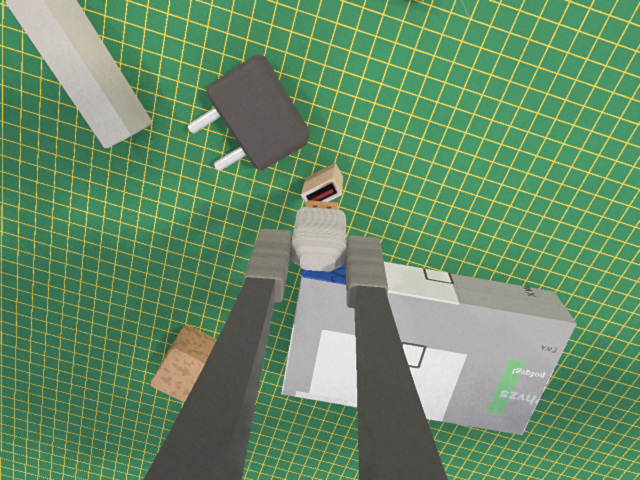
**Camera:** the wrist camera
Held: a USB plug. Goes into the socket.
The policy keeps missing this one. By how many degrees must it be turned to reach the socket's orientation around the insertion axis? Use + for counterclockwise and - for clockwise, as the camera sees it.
32°

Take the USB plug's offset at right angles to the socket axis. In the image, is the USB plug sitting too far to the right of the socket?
Yes

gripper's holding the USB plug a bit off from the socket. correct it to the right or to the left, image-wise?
to the left

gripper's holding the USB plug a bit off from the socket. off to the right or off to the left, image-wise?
to the right

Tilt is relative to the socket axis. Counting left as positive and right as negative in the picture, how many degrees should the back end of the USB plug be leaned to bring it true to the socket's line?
2°

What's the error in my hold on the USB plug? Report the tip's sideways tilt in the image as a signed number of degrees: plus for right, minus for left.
-2°

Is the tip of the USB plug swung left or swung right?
It's swung left.
